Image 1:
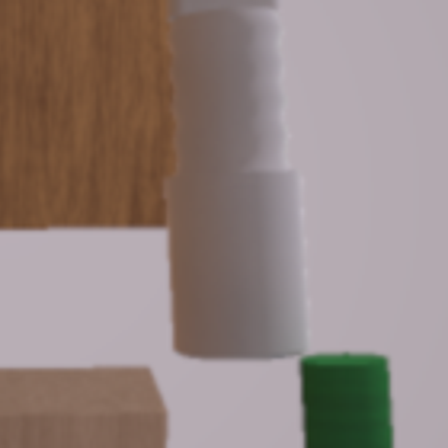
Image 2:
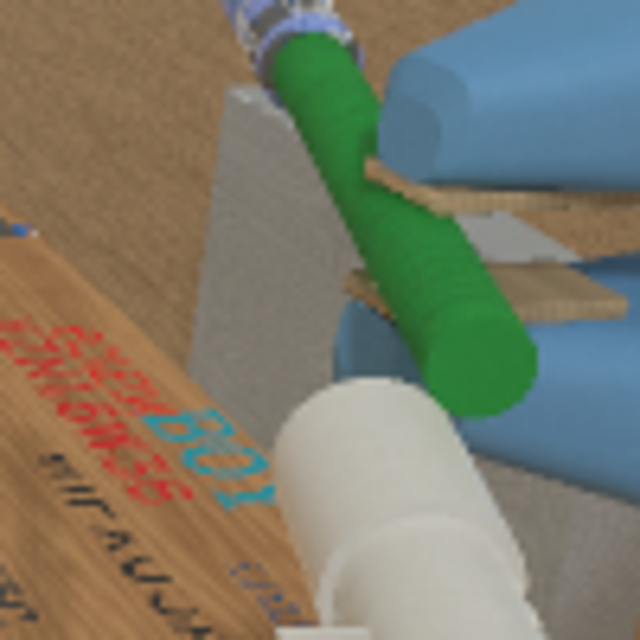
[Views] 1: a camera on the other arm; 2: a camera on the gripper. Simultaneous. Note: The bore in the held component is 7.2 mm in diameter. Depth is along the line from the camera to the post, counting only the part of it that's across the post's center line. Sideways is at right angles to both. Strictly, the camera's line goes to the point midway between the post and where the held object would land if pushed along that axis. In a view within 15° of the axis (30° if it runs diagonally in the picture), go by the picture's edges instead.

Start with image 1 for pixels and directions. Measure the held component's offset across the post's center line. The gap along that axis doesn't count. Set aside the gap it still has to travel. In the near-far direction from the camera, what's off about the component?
It's too far from the camera.
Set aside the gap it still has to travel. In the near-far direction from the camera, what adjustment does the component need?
Move it nearer the camera.
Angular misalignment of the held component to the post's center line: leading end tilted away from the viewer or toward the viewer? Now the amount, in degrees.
Away, 1°
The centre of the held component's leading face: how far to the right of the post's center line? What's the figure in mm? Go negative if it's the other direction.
-8
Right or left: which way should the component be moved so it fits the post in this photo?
right
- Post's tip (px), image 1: (343, 358)
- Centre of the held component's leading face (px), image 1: (241, 350)
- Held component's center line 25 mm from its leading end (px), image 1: (225, 53)
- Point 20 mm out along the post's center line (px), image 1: (328, 103)
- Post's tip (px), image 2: (482, 368)
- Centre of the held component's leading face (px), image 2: (363, 459)
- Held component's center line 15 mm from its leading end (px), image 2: (423, 594)
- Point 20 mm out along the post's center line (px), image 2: (582, 544)
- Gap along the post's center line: 0 mm
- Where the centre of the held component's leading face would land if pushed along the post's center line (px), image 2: (362, 457)
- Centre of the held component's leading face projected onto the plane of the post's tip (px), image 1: (241, 353)
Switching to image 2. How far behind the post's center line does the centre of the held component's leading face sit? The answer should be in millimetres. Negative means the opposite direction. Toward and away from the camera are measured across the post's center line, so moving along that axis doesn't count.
2
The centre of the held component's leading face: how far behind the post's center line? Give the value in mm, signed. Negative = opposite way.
2
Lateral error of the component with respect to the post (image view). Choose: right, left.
Left
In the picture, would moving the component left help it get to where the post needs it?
No
